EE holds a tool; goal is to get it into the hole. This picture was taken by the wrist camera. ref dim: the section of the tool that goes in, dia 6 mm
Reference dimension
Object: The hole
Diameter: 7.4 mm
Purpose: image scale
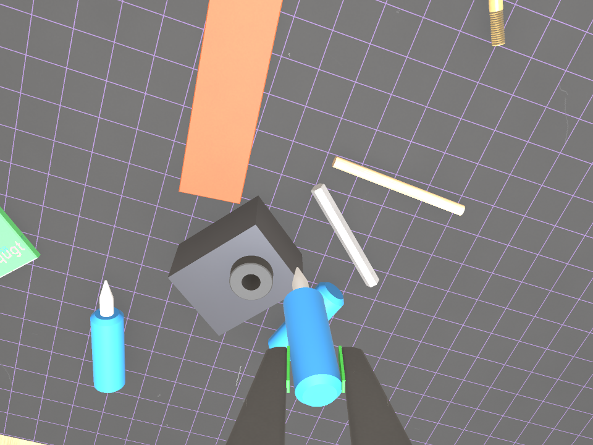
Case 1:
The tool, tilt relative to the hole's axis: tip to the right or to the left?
left

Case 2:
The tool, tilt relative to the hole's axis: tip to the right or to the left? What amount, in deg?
left, 6°

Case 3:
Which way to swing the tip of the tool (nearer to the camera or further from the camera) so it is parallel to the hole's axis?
further

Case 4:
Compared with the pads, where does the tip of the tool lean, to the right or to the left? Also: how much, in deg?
left, 6°

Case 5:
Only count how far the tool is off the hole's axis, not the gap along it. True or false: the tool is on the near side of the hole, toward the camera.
True

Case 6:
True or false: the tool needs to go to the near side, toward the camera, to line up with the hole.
False
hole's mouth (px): [251, 282]
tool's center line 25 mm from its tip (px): [305, 314]
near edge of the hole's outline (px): [251, 274]
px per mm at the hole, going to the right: 2.6
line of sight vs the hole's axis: 32°
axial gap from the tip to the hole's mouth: 2 mm
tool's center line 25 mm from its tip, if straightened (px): [299, 305]
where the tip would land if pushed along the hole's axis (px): [297, 265]
